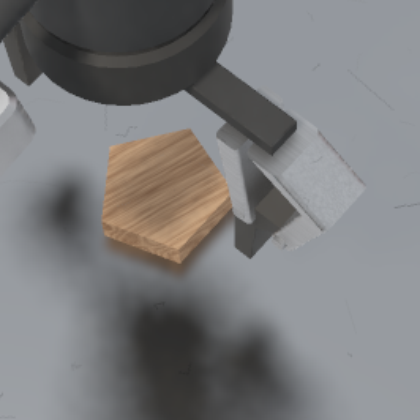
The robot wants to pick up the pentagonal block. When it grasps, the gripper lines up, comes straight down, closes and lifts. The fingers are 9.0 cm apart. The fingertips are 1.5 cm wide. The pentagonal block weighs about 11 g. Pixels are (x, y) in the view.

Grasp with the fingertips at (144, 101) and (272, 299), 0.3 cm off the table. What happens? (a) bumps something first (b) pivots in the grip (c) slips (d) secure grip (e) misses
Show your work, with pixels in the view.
Way in: clear.
The fingers overlap it by 0.9 cm from their tips.
Width at the pads: 3.6 cm
Once gripped, the pads press on it about 20° from head-on.
Weight: about 11 g
Center of mass: (163, 194), 1.4 cm horizontally from the middle of where it's gripped
The pads can hold that.
Answer: d
